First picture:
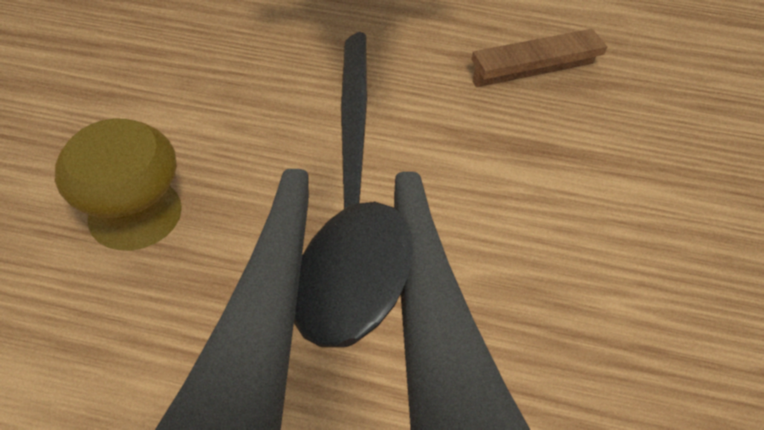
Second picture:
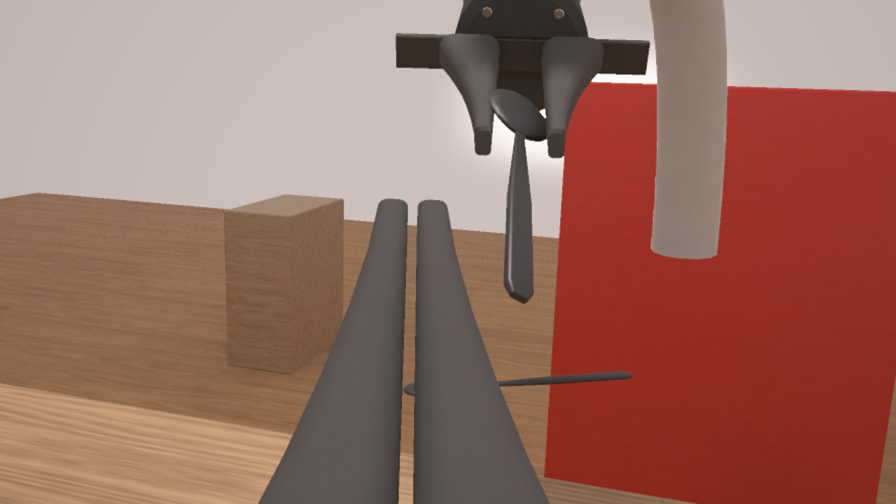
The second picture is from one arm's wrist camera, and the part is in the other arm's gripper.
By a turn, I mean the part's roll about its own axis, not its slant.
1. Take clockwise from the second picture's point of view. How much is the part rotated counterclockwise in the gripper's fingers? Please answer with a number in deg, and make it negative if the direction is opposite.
-30
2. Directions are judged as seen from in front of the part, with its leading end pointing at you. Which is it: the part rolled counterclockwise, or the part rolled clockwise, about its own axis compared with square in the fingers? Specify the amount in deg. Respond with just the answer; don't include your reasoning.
30° clockwise
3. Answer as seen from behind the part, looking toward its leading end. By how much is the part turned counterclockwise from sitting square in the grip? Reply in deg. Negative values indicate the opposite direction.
+30
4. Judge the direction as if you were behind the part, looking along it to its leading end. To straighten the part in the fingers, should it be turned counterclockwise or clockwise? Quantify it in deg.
30° clockwise
